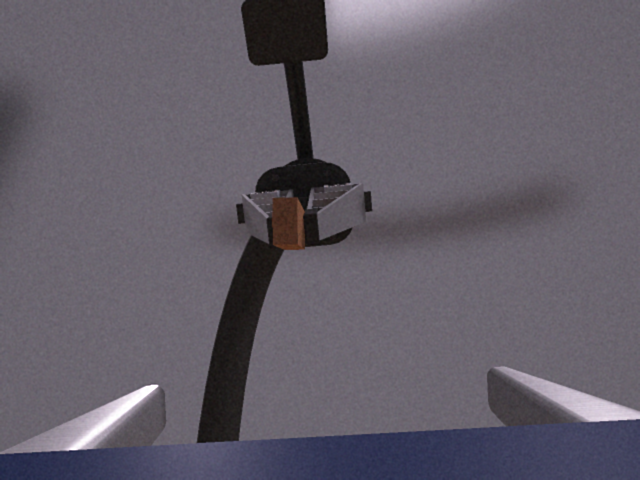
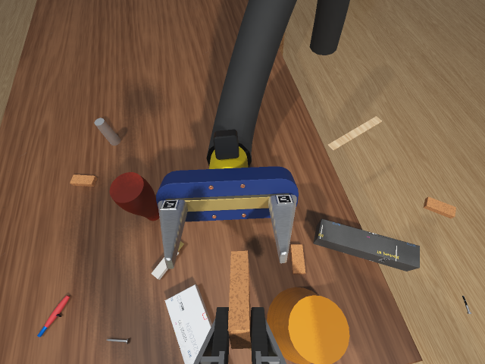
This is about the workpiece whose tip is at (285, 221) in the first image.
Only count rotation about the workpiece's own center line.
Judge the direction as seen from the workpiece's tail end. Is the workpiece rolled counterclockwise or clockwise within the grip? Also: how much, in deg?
4° counterclockwise
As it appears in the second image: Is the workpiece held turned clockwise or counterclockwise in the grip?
counterclockwise
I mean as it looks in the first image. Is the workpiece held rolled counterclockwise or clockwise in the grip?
clockwise
